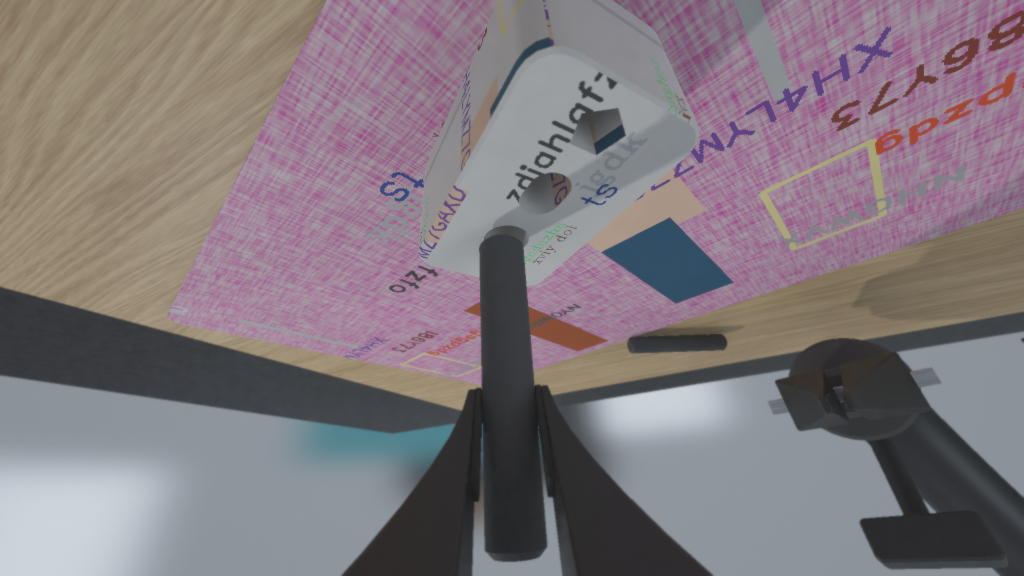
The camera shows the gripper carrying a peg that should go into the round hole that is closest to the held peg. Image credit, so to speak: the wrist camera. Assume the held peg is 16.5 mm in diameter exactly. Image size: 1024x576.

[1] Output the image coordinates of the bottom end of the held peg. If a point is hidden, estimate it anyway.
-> [501, 243]

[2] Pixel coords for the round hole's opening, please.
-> [506, 239]

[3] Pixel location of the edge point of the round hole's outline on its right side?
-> [529, 238]

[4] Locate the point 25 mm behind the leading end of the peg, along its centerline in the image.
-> [504, 304]

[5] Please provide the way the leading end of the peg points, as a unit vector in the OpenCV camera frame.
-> [-0.05, -0.89, 0.45]

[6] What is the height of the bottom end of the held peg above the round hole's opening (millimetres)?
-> 3.6

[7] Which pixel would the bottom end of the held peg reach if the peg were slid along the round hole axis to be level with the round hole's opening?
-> [500, 235]

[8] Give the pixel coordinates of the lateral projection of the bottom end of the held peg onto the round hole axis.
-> [506, 247]

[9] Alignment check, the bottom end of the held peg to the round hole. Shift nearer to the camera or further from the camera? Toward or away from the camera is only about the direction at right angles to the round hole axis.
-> further

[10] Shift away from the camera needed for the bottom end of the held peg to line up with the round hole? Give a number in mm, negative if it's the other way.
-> 2.7

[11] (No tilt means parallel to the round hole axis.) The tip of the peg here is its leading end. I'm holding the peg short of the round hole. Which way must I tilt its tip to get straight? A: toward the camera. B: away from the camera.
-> B

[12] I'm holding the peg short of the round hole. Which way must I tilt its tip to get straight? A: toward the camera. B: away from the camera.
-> B

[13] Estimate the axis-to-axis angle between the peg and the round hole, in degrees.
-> 2.5

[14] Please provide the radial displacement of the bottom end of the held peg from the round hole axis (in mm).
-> 3.4
